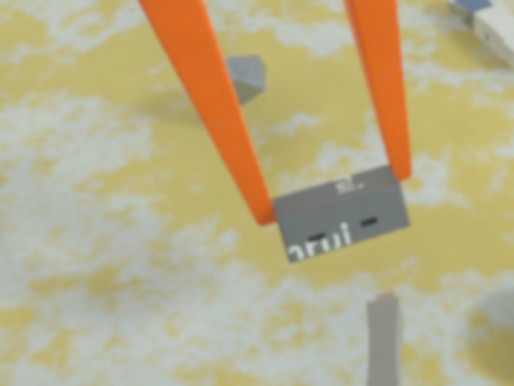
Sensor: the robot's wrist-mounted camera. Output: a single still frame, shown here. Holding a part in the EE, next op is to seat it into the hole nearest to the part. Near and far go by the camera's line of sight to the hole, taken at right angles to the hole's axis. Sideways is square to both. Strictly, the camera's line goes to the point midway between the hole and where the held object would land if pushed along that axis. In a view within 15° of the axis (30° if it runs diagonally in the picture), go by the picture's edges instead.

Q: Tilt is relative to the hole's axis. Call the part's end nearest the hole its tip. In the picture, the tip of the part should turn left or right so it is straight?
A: left
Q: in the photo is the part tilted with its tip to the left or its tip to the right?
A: right
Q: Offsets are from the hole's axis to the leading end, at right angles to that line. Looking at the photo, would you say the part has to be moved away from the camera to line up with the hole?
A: Yes
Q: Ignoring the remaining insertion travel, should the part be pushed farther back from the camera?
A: Yes.
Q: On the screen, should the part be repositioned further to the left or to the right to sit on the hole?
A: It should be repositioned further to the right.
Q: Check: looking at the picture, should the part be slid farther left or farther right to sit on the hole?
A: Farther right
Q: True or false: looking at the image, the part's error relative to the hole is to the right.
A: False
